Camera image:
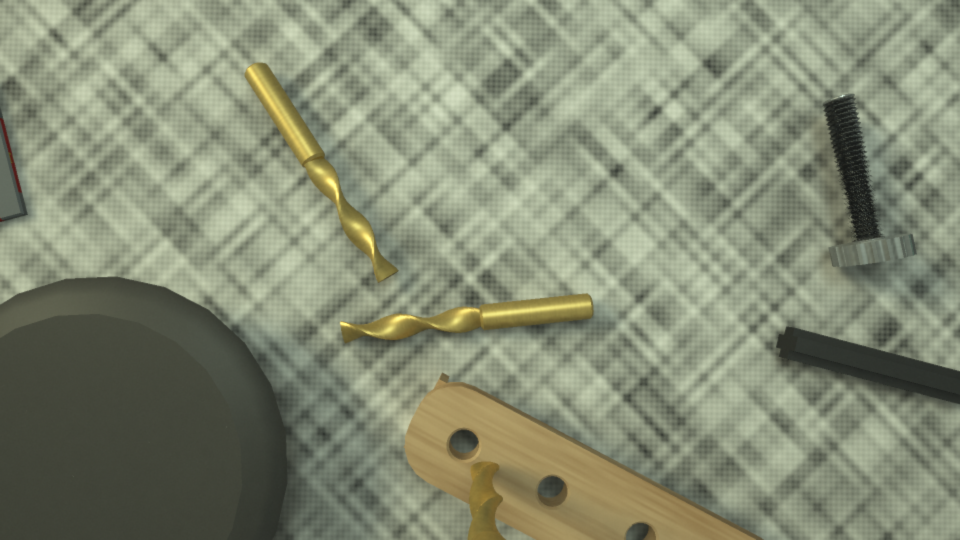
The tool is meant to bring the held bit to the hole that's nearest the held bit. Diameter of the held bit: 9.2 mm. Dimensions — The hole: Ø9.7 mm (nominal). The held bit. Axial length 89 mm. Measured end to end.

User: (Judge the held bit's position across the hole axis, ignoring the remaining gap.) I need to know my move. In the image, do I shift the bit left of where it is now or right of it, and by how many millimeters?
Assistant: Left of it, 7 mm
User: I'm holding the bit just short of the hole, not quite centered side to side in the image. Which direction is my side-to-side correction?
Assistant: Leftward.
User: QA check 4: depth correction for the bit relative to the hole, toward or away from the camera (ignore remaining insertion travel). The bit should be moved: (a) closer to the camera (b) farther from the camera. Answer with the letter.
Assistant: a
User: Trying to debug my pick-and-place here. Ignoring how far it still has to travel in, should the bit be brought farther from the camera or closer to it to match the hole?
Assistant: Closer
